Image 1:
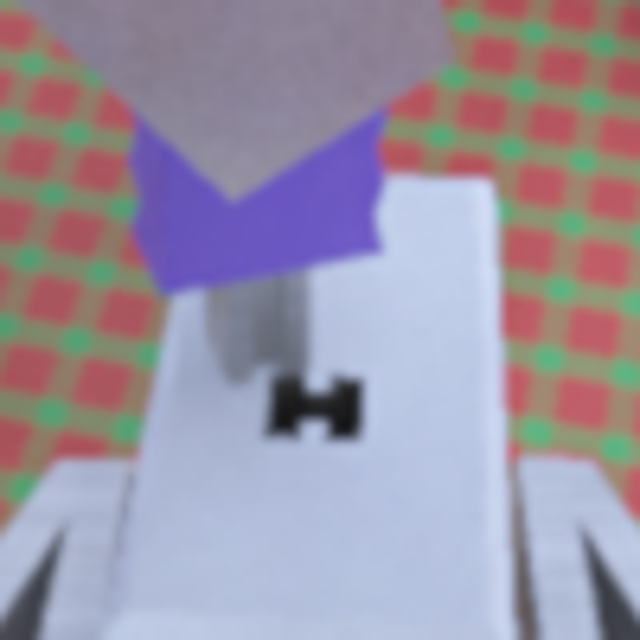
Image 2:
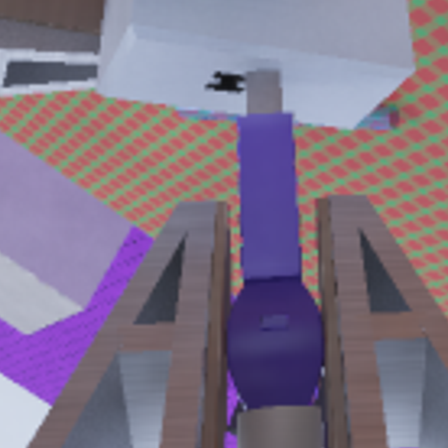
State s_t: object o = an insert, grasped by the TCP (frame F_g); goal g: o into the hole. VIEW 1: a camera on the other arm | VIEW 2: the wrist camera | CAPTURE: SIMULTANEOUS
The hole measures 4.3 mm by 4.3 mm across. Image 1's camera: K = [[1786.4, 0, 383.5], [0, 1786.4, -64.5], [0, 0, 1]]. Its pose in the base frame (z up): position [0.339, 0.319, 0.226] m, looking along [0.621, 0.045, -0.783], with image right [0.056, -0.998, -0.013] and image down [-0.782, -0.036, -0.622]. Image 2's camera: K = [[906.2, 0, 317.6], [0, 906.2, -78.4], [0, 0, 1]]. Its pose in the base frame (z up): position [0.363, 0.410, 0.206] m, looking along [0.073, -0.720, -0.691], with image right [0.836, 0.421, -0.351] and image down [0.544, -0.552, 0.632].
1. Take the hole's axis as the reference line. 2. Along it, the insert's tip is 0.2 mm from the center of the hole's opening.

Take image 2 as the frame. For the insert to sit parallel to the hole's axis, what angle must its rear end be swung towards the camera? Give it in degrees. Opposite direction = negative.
1

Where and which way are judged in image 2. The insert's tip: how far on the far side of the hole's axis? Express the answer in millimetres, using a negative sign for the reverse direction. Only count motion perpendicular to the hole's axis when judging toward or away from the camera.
-2

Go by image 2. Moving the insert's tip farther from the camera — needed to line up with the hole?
Yes

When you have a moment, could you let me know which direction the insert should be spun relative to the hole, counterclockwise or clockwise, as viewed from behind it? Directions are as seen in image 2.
Clockwise

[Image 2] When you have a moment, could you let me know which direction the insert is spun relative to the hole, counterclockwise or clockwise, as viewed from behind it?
Counterclockwise

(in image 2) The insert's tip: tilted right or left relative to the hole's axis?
Left

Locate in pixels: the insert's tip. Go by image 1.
[257, 356]

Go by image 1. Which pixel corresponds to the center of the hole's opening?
[315, 407]

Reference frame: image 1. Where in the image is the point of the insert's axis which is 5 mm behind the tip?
[256, 264]

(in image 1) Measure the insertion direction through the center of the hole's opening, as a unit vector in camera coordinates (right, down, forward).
[-0.01, 0.90, 0.43]

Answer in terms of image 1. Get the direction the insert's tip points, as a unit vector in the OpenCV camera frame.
[-0.02, 0.92, 0.40]

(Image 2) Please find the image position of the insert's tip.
[263, 77]

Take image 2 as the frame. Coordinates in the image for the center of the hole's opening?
[228, 82]

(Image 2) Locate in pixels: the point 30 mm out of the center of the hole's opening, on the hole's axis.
[225, 385]

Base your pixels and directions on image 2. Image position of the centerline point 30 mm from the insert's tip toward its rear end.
[277, 384]

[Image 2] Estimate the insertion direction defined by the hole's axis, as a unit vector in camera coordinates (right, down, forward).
[-0.05, -0.81, 0.59]

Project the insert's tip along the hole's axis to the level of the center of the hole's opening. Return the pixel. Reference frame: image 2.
[263, 75]

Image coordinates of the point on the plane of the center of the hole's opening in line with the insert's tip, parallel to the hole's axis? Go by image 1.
[257, 360]
